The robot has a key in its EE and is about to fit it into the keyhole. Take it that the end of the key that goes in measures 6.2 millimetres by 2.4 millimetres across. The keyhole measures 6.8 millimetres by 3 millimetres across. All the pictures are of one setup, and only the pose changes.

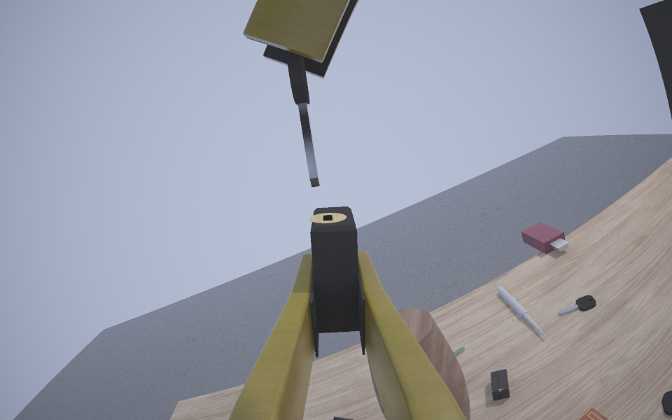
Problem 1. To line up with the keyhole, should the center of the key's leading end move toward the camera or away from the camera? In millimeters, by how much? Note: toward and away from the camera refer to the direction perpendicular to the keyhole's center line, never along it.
away, 6.6 mm
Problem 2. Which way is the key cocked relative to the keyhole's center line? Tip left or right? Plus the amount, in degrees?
right, 6°
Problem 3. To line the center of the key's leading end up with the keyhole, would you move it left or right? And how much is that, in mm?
right, 3.1 mm
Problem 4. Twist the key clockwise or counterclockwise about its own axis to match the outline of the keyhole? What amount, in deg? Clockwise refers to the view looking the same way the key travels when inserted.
0°
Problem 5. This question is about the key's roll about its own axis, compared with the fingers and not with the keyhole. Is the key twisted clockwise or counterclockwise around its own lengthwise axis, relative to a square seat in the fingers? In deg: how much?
0°
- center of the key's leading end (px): (315, 186)
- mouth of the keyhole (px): (327, 217)
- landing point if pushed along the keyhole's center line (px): (318, 224)

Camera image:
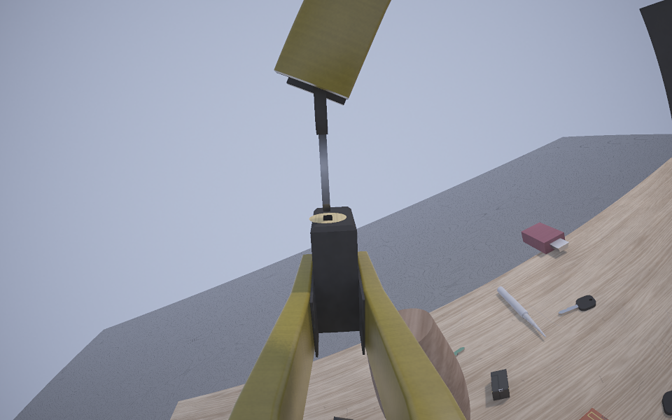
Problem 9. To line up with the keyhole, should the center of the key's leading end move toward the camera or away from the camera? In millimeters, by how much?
toward, 0.1 mm
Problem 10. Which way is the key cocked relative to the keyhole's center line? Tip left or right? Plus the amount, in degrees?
0°
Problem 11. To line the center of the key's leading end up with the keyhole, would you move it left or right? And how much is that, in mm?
right, 0.2 mm
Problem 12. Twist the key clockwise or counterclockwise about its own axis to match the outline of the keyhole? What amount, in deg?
0°
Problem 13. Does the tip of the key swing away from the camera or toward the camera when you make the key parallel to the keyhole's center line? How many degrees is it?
0°
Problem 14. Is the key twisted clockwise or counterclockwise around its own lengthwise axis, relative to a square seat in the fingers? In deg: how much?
0°
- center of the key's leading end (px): (326, 210)
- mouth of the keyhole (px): (327, 217)
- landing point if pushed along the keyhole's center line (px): (327, 217)

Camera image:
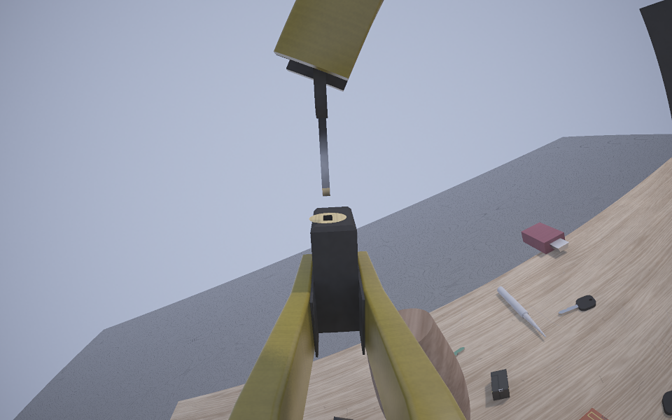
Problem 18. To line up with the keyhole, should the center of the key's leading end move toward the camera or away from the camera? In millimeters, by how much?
0.0 mm
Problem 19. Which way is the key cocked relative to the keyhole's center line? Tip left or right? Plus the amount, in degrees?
0°
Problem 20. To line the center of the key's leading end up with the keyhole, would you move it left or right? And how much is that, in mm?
0.0 mm
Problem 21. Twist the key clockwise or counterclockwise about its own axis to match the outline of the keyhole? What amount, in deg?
0°
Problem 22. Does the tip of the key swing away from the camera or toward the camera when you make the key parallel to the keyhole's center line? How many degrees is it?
0°
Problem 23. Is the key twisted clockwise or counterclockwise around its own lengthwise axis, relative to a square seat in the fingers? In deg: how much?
0°
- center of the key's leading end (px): (326, 195)
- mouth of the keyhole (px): (327, 217)
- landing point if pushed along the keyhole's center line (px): (327, 217)

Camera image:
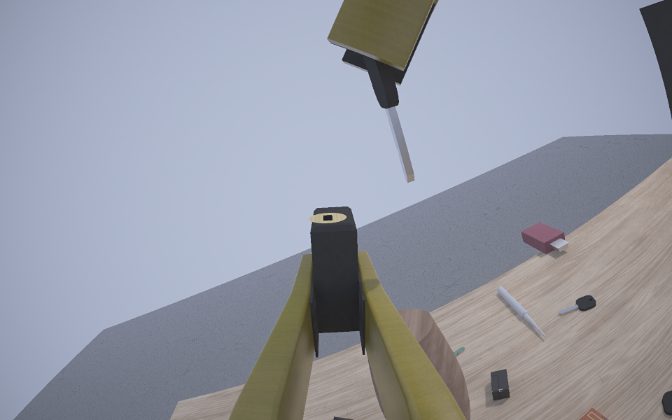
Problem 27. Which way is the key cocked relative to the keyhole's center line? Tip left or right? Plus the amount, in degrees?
right, 15°
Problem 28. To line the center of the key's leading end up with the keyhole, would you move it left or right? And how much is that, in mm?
left, 27.1 mm
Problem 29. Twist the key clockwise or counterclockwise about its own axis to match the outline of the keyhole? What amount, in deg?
counterclockwise, 2°
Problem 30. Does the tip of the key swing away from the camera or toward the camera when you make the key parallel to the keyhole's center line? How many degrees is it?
toward, 7°
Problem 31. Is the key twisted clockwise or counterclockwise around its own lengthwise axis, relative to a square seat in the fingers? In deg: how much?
counterclockwise, 8°
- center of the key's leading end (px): (410, 181)
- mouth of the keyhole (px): (327, 217)
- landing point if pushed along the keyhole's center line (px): (410, 214)

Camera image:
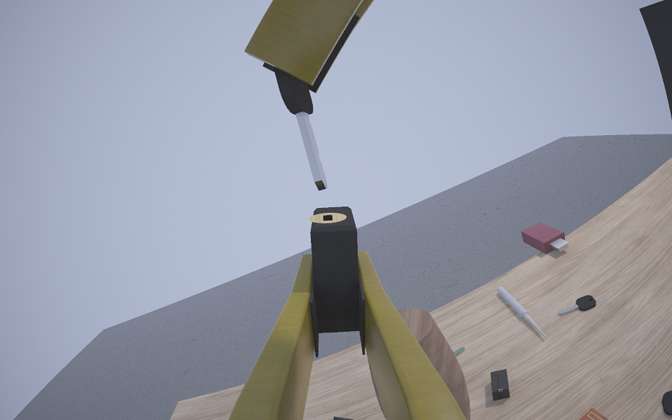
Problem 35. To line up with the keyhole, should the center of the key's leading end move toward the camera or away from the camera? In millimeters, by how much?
away, 2.9 mm
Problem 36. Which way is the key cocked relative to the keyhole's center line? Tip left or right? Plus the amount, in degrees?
right, 12°
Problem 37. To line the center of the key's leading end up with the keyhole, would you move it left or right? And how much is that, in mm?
right, 0.9 mm
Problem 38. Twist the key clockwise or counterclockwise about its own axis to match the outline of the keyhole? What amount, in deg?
counterclockwise, 12°
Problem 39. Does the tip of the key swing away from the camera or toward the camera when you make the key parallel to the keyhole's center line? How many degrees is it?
away, 8°
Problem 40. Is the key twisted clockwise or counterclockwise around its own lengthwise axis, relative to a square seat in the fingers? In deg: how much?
clockwise, 11°
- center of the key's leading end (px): (323, 189)
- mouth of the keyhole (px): (327, 217)
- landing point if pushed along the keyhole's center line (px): (325, 220)
